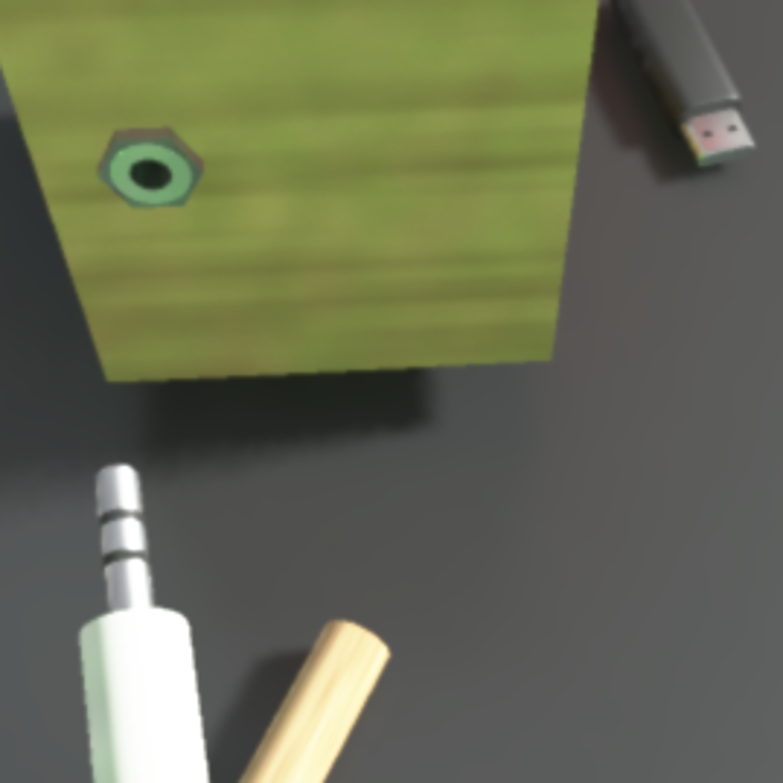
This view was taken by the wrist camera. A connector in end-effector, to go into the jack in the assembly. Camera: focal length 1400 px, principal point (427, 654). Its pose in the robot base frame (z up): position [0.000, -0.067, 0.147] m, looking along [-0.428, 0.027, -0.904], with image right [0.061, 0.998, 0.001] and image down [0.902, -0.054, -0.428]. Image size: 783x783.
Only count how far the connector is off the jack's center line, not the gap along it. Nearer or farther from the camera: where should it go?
farther

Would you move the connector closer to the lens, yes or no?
No

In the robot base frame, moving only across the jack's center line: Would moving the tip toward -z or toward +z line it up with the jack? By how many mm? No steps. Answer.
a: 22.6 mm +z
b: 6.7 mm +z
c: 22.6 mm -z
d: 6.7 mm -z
d

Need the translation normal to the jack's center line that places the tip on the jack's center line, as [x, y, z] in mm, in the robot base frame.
[0.0, 0.7, -6.7]

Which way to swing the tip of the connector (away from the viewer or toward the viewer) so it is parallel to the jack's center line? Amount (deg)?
Away, 3°

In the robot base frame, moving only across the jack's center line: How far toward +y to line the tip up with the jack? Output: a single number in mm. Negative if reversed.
0.7

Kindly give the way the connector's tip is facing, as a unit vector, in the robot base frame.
[-0.99, -0.12, 0.08]

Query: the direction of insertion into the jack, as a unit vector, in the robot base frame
[-1.00, 0.00, 0.00]

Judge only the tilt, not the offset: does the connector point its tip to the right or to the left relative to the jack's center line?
Left

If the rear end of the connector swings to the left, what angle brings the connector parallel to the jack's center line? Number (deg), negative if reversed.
8

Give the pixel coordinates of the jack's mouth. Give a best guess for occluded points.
(150, 174)

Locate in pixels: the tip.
(115, 472)

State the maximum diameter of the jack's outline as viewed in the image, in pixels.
44 px

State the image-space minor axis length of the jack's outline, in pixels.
31 px

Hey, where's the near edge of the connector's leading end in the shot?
(116, 464)

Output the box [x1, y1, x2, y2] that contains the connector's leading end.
[100, 464, 131, 479]

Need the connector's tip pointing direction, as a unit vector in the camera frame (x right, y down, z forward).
[-0.18, -0.92, 0.35]

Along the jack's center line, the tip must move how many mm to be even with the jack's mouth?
38.3 mm

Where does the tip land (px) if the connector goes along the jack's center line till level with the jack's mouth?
(130, 120)
